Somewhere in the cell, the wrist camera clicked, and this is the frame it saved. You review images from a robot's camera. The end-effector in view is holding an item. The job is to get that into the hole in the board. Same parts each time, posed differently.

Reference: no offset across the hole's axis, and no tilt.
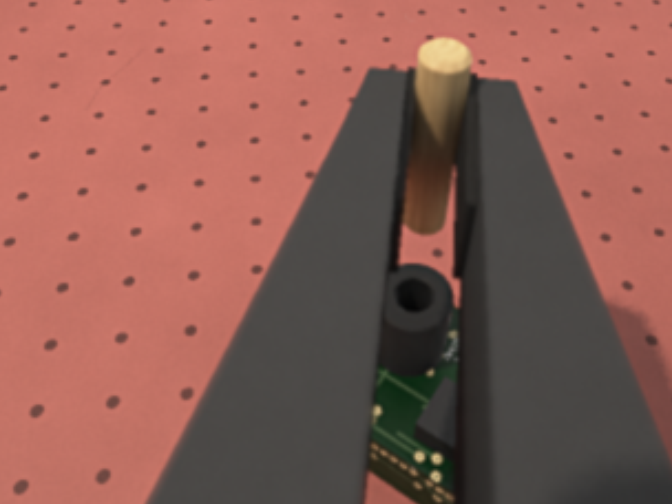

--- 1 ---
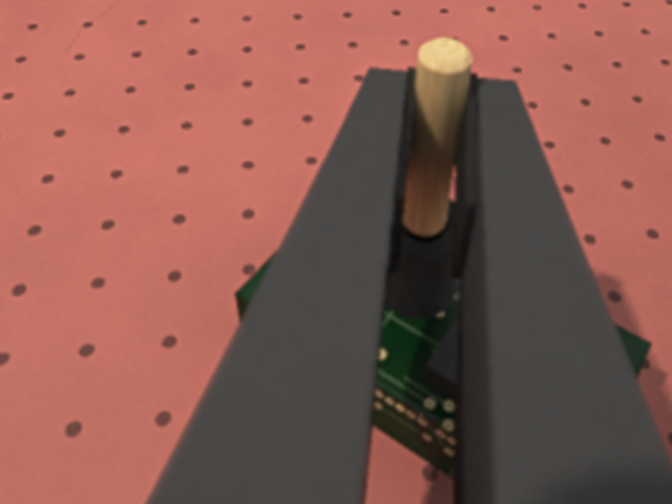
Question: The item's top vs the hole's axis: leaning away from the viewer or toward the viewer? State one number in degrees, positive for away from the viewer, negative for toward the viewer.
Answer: 0
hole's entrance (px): (424, 222)
